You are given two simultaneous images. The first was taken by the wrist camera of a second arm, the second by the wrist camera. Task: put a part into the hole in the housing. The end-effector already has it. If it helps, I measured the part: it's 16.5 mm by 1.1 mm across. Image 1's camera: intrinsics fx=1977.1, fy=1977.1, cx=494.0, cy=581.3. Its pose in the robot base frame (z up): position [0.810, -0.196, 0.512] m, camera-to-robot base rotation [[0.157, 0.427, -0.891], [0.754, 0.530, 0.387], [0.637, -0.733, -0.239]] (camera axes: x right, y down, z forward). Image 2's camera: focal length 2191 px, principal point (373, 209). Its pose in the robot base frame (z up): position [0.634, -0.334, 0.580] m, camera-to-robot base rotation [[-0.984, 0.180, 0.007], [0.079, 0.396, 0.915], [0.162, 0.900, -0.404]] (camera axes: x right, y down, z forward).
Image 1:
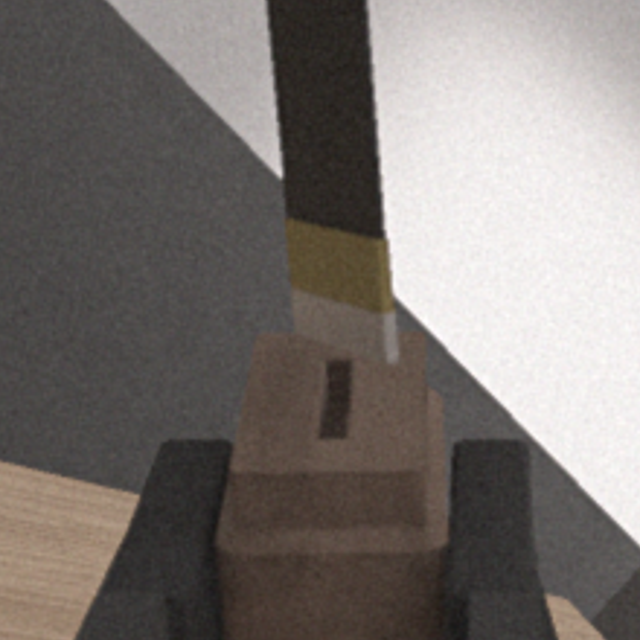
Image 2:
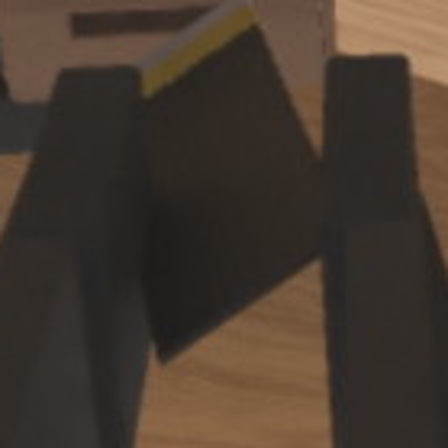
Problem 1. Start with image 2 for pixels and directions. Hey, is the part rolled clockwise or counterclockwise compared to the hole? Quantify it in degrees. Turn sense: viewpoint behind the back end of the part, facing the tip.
30° counterclockwise
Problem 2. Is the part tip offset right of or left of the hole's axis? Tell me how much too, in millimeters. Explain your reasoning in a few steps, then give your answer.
Tip at (174, 43), hole at (160, 20)
Gap along the axis ≈ 3.9 mm
Pushed straight in, it lands at (176, 28)
Its miss has a component of 16.5 px right
Scale that way ≈ 10.38 px/mm
Offset = 16.5 / 10.38 = 1.6 mm
Answer: 1.6 mm right
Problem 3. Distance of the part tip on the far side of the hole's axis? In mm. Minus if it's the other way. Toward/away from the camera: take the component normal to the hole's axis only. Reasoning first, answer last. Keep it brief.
Image 2: tip at (174, 43), hole at (160, 20)
Image 1: tip at (345, 346), hole at (335, 396)
Let g be the gap along the axis, d the offset away from image 2's camera, and s the offset to the right in image 2
s ≈ 1.6 mm
In image 2 it looks 1.9 mm out along the axis: 0.36 g + 0.93 d - 0.01 s = 1.9
In image 1 it looks 4.1 mm out along the axis: 0.93 g - 0.1 d + 0.37 s = 4.1
Solving: g = 3.8 mm, d = 0.6 mm
Answer: +0.6
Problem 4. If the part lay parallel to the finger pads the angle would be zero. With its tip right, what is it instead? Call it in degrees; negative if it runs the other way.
-10
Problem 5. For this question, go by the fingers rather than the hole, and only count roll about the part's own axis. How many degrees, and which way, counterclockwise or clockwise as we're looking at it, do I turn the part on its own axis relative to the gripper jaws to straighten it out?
31 degrees clockwise
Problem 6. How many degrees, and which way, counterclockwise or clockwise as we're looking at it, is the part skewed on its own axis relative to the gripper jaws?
31 degrees counterclockwise
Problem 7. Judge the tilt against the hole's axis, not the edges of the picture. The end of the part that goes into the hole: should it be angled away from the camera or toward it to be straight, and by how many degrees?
Toward the camera, 5°
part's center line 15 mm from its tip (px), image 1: (329, 167)
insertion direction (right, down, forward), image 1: [0.00, 0.89, 0.47]
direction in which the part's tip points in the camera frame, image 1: [0.06, 0.94, 0.33]
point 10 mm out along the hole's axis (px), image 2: (155, 59)
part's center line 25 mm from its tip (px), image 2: (202, 131)
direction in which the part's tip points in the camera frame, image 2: [-0.18, -0.37, 0.91]
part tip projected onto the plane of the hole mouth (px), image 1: (346, 389)
